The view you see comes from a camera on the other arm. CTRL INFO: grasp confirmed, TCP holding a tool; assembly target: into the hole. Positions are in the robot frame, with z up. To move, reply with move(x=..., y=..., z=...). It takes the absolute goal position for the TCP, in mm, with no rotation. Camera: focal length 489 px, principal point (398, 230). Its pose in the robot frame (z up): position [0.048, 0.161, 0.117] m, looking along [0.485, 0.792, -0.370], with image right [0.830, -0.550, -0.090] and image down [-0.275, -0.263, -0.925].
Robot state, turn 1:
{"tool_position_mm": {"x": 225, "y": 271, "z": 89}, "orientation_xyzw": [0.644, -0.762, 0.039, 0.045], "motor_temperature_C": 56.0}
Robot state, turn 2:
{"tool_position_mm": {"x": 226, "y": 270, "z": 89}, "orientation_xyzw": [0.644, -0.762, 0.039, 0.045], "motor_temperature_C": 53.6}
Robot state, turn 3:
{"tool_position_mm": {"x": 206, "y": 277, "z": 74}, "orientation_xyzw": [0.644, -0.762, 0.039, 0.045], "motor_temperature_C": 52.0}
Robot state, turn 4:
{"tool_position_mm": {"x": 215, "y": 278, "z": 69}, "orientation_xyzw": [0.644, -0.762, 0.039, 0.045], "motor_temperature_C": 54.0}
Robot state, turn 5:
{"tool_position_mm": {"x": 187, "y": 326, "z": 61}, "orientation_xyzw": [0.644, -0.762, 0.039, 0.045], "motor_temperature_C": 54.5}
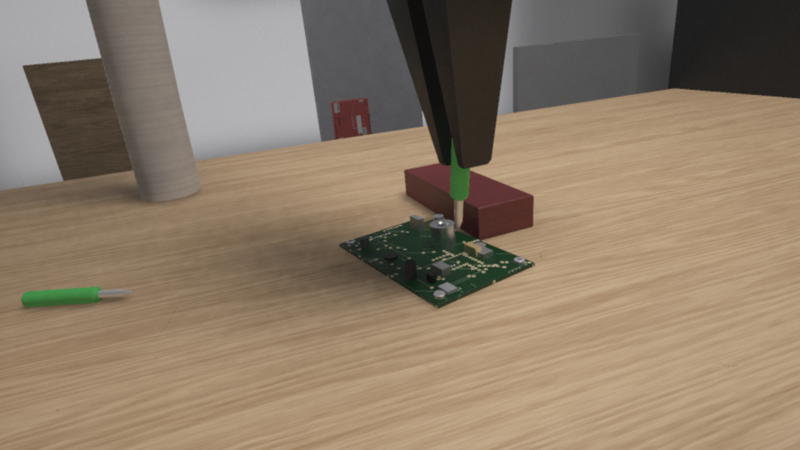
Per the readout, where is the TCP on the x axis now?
187 mm
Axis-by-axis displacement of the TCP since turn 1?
{"x": -38, "y": 55, "z": -28}
